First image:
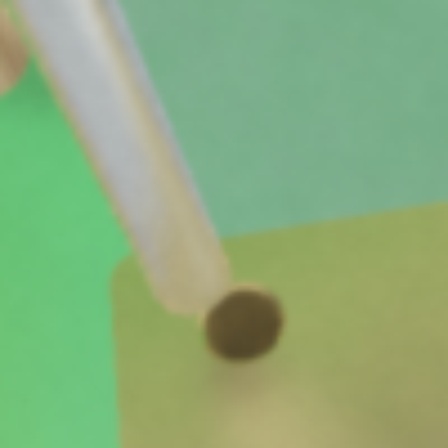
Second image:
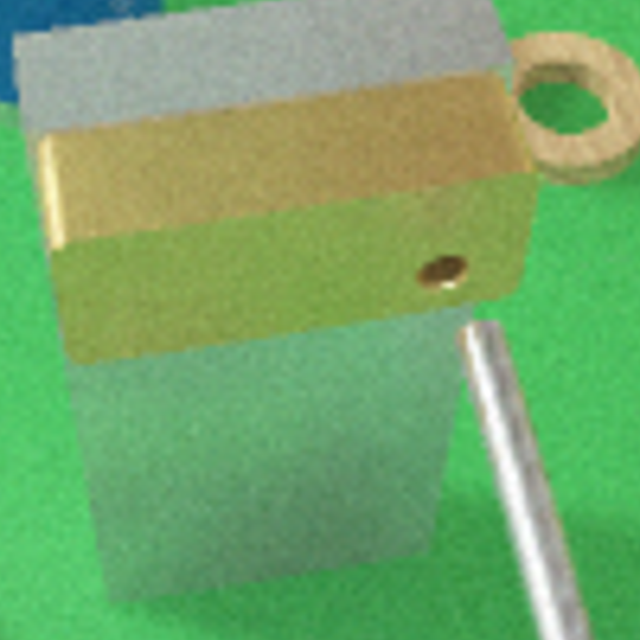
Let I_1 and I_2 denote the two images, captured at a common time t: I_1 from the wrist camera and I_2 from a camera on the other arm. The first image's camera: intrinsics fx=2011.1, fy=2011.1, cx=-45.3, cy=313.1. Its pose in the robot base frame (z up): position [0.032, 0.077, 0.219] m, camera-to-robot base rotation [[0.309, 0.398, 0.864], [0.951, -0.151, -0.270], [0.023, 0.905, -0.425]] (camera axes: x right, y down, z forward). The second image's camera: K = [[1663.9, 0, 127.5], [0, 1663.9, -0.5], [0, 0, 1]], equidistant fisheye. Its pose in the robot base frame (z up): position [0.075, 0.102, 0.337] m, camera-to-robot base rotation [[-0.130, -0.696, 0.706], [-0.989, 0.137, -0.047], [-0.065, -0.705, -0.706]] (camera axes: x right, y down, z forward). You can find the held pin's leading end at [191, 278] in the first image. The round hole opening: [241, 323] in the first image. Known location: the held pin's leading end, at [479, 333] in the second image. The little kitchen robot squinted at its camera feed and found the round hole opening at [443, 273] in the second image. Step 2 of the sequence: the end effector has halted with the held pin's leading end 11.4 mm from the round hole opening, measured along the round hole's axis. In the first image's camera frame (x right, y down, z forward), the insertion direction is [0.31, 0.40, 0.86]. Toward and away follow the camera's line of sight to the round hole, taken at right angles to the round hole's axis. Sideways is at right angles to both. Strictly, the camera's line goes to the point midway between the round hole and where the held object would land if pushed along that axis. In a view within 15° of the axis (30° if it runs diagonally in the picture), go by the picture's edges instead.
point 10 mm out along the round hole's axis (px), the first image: [221, 280]
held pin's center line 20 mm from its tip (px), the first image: [144, 178]
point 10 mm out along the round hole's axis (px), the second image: [460, 328]
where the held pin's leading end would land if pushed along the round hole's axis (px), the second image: [459, 270]
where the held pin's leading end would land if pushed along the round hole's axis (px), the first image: [215, 327]
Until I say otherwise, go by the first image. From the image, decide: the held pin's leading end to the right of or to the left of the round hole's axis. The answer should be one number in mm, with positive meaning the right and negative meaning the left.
-2.4
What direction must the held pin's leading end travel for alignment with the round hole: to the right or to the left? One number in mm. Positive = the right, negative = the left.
2.4
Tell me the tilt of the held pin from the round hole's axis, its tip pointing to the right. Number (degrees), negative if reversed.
-1
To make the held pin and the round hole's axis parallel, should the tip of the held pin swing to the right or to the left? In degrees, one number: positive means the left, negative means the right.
-1
